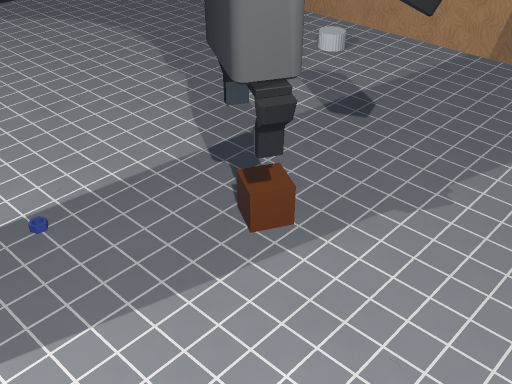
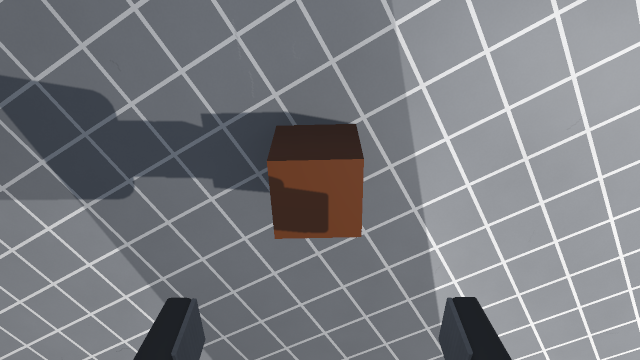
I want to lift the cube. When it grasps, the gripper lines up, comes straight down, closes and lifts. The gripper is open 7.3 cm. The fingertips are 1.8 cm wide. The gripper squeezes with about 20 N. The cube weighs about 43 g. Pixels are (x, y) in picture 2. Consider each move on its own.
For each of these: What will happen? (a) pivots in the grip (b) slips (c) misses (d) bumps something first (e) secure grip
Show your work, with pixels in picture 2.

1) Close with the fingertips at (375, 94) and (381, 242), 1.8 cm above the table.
Way in: clear.
The fingers overlap it by 1.8 cm from their tips.
They meet a corner or a slope.
That's too steep for friction to hold.
Answer: b

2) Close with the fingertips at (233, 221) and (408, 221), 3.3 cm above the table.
Way in: clear.
The fingers overlap it by 0.3 cm from their tips.
Width at the pads: 3.6 cm
Once gripped, the pads press on it head-on.
Weight: about 43 g
Center of mass: (317, 179), 1.2 cm horizontally from the middle of where it's gripped
The pads can hold that.
Answer: e
